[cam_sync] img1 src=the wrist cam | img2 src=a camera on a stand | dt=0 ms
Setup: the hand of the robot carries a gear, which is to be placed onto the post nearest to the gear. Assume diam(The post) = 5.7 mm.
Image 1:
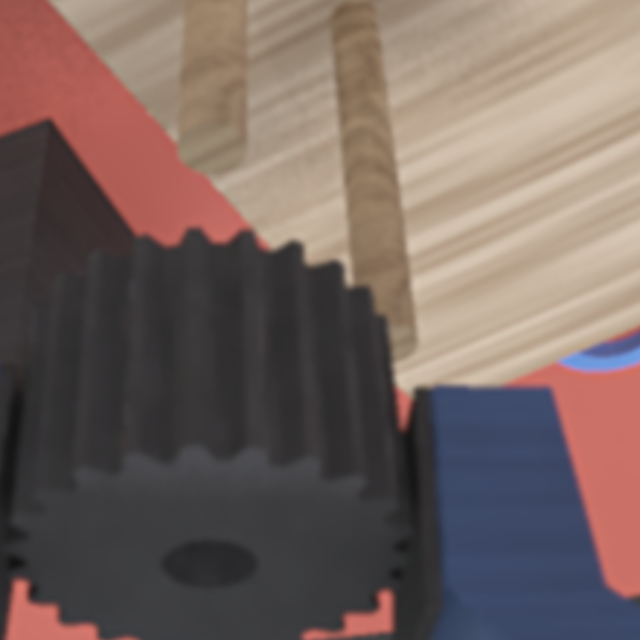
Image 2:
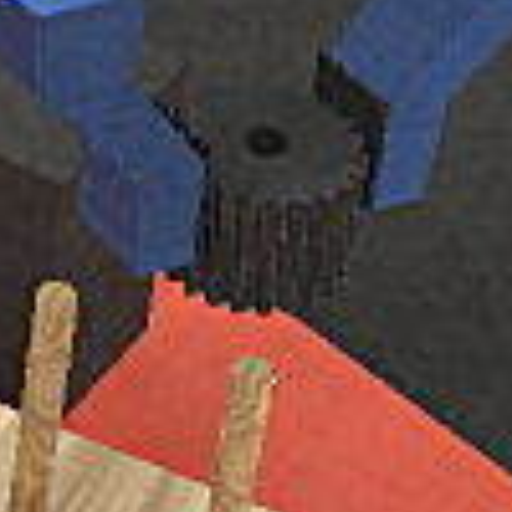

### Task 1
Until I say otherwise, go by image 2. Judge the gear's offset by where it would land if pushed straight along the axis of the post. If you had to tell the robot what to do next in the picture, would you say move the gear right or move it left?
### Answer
I'd say move it right.
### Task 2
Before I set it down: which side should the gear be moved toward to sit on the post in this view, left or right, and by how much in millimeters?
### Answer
Right, 3.5 millimeters
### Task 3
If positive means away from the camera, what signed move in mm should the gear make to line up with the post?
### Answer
-3.9 mm
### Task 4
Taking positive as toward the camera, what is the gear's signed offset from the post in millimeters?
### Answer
-3.9 mm
